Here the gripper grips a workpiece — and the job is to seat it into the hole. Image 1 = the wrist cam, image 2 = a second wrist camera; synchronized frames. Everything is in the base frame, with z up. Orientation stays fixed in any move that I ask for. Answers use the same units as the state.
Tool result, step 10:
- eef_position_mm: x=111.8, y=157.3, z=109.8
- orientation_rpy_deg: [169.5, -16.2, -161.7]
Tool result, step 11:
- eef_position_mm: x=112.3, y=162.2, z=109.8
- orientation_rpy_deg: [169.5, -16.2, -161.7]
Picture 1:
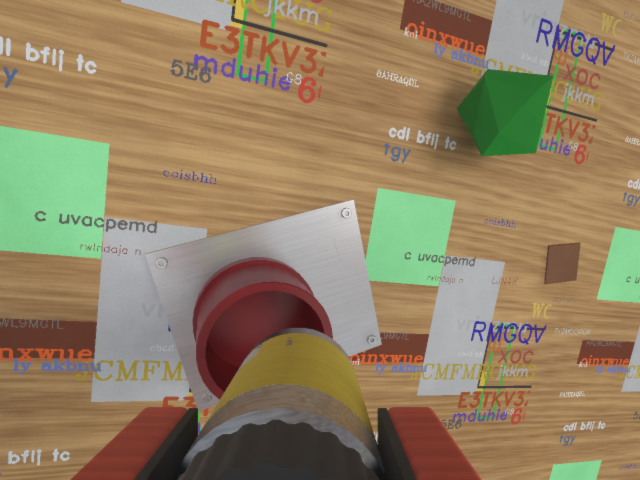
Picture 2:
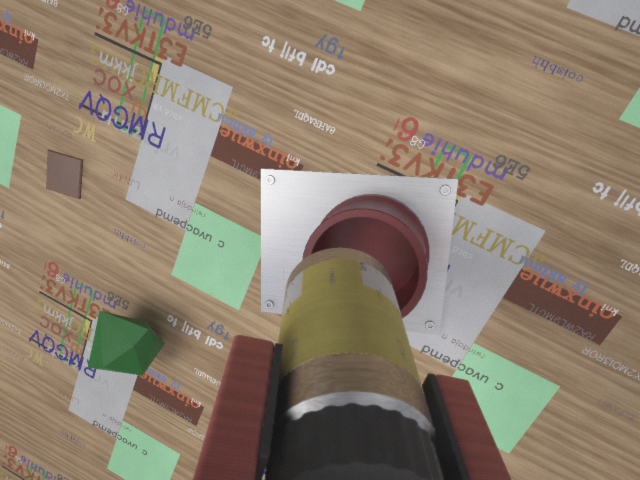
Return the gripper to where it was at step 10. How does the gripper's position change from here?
x=-0.5, y=-4.9, z=0.0
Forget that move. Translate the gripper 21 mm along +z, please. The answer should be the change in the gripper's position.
x=0.0, y=0.0, z=21.0
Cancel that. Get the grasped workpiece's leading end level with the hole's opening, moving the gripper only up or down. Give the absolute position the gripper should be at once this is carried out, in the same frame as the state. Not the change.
x=112.3, y=162.2, z=80.4
